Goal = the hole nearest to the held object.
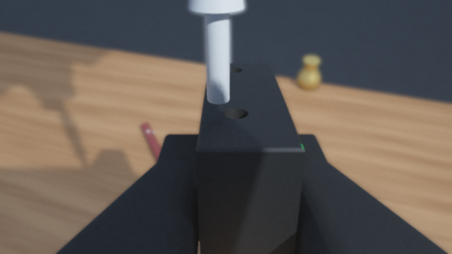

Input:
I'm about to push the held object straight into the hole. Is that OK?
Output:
No. Swing the held object's tail end 2° away from the camera, pivoting on its leading end. Shift the held object 3 mm right and 1 mm towards the camera. Then guide it straight in.
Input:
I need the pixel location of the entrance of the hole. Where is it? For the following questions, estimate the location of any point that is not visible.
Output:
(235,113)
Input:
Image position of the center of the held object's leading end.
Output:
(218,99)
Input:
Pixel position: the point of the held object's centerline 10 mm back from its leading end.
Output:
(217,38)
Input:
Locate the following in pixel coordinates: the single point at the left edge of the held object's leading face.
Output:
(207,99)
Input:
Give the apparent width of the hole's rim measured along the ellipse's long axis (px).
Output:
25
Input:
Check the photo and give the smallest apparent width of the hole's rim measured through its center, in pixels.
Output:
10
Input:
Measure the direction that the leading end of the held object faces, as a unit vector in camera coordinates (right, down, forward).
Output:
[0.01, 0.88, 0.47]
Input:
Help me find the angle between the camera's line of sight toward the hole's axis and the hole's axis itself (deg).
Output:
66
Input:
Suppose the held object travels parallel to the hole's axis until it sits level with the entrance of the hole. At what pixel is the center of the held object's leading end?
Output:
(218,112)
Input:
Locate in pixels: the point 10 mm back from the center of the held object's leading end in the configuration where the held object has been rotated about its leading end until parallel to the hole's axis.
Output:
(217,38)
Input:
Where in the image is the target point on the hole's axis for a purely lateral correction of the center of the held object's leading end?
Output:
(235,101)
